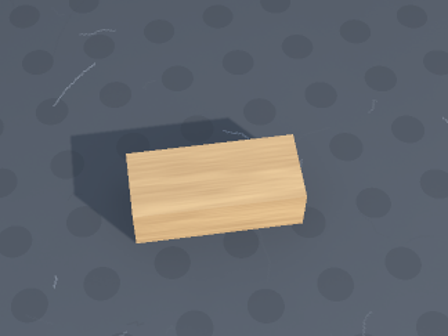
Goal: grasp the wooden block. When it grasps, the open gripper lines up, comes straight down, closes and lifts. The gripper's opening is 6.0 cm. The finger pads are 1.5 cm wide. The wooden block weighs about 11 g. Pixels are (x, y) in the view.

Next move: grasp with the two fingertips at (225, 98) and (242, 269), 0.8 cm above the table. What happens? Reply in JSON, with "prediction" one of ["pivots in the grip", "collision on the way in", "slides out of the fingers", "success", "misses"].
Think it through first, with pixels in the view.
Way in: clear.
The fingers overlap it by 0.8 cm from their tips.
Width at the pads: 2.2 cm
Once gripped, the pads press on it head-on.
Weight: about 11 g
Center of mass: (215, 188), 0.6 cm horizontally from the middle of where it's gripped
The pads can hold that.
Answer: {"prediction": "success"}
